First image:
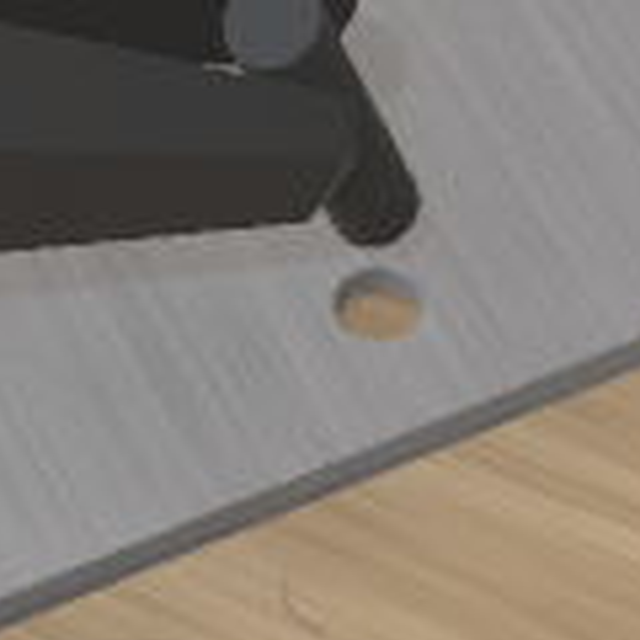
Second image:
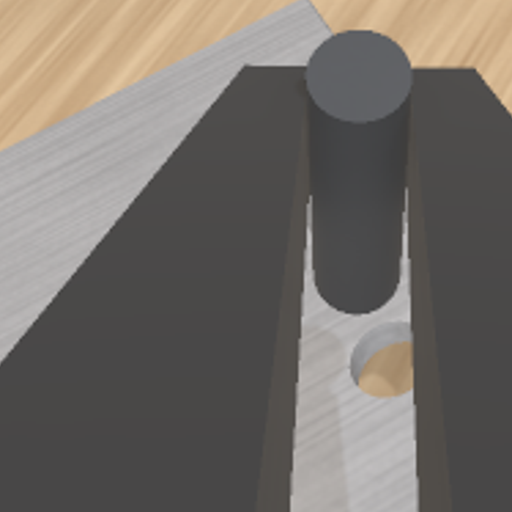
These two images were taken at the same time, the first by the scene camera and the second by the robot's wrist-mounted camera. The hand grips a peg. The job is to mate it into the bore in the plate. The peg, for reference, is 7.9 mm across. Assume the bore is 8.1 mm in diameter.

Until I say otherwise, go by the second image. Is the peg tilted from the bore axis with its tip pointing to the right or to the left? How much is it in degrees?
Left, 10°

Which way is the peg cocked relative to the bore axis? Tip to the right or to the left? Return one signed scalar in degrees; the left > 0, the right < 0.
10

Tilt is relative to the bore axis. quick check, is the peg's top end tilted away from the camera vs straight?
no

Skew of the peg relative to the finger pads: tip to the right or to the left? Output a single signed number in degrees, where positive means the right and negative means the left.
0

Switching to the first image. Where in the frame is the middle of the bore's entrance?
[377, 303]

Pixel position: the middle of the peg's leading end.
[375, 205]

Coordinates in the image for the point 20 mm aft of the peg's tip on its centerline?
[314, 95]

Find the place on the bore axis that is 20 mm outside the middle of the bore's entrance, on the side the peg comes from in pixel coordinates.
[376, 145]

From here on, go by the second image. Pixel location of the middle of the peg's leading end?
[356, 271]

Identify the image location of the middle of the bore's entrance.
[391, 358]

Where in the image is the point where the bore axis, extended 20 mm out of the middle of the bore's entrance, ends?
[335, 216]

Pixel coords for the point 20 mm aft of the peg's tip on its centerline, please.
[358, 159]

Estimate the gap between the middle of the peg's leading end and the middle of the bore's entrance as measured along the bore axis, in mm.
12.8 mm

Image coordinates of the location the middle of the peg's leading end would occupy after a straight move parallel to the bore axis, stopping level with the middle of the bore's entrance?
[391, 359]

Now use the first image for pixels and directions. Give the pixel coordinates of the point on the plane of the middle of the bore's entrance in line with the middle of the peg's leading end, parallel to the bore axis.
[376, 303]

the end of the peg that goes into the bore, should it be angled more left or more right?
left

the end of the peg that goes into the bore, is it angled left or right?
right

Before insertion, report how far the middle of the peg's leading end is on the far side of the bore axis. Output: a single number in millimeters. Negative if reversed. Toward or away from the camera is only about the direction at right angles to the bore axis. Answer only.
0.0
